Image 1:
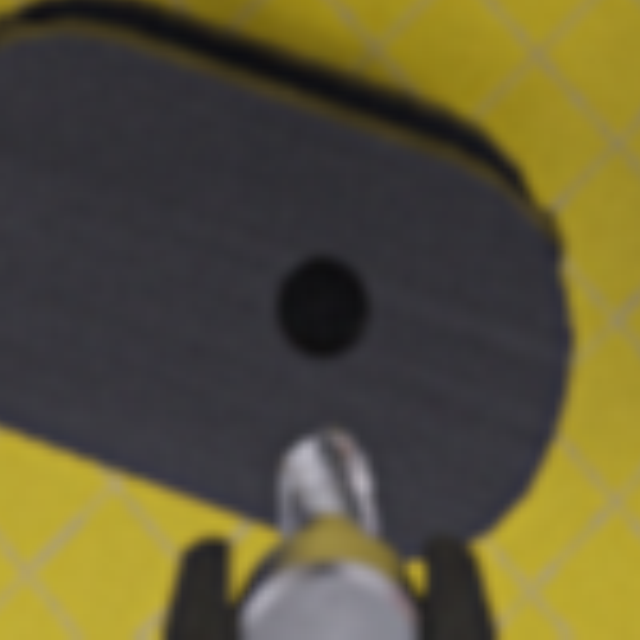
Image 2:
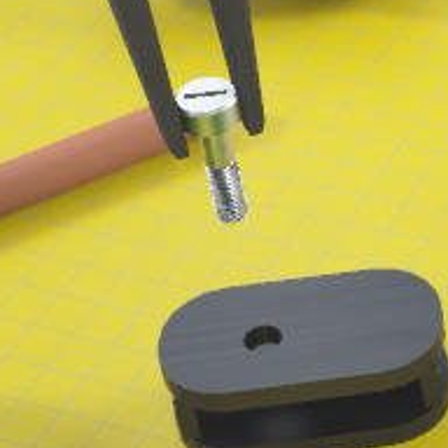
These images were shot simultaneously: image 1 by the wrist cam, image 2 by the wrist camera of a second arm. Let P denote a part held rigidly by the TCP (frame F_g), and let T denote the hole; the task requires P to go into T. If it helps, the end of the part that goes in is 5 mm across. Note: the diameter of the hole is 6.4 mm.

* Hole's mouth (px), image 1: [322, 307]
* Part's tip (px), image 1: [326, 478]
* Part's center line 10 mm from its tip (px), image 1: [327, 555]
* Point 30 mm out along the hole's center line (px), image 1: [325, 487]
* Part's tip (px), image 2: [233, 214]
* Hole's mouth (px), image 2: [262, 338]
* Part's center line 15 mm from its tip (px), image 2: [215, 138]
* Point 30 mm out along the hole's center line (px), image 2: [230, 199]
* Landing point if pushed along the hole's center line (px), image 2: [260, 335]
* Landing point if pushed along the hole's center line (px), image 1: [323, 321]
